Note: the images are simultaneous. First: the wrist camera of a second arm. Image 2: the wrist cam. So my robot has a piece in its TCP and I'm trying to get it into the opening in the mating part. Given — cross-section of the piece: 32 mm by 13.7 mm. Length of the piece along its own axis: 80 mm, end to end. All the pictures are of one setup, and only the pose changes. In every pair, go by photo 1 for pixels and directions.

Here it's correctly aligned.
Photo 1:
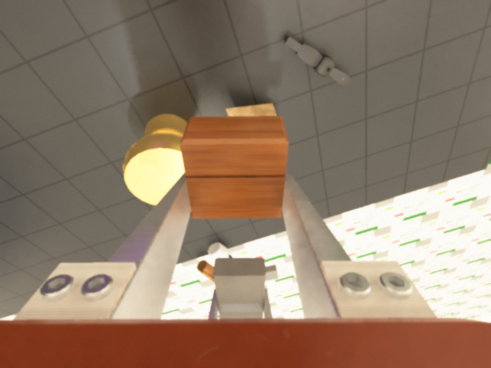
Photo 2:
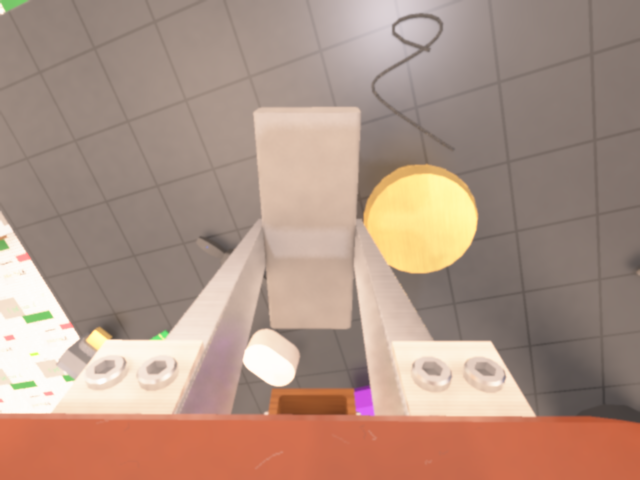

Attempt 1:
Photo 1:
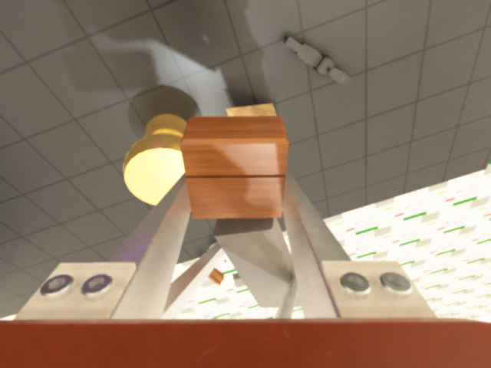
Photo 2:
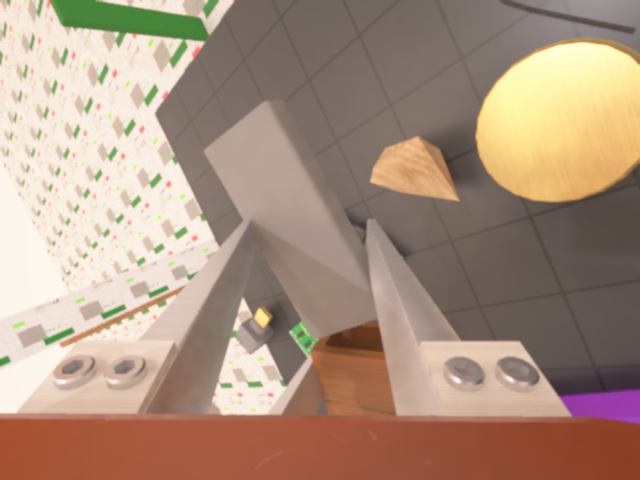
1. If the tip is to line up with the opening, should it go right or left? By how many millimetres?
2.7 mm left
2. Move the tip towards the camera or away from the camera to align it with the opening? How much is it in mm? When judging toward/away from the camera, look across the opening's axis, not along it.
4.2 mm away

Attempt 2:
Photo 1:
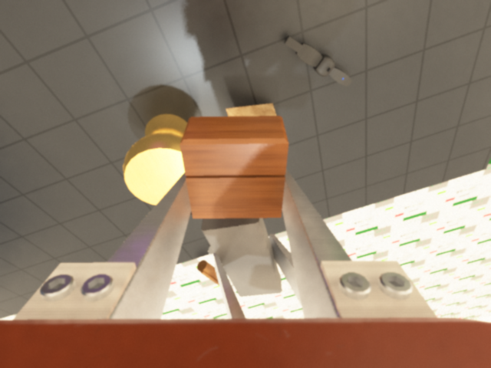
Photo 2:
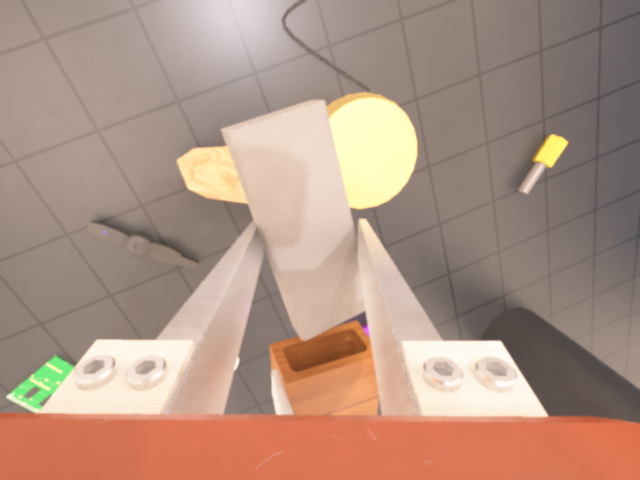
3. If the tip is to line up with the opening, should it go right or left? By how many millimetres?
4.1 mm right
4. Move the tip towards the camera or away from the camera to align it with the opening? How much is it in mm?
3.5 mm towards

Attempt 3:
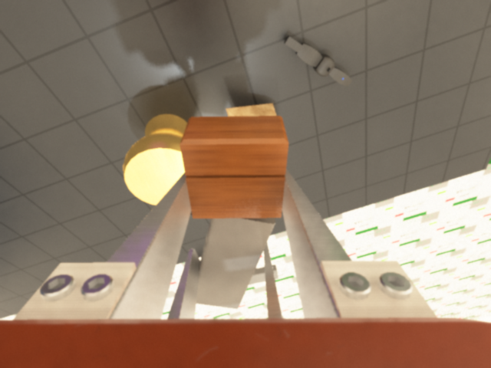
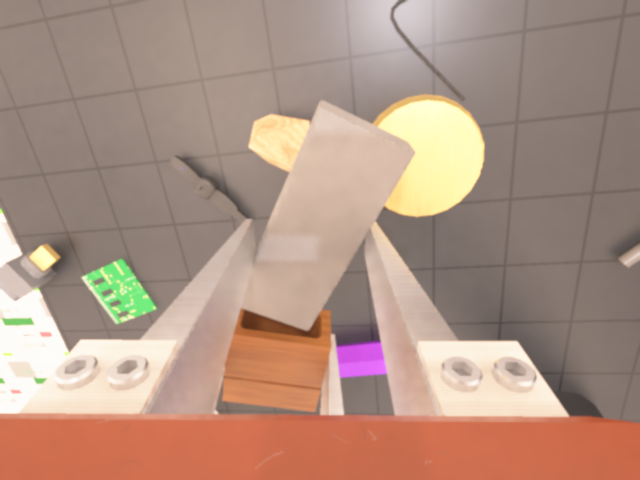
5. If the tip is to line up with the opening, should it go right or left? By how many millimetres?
3.9 mm left
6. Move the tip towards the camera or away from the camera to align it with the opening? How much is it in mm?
0.4 mm towards
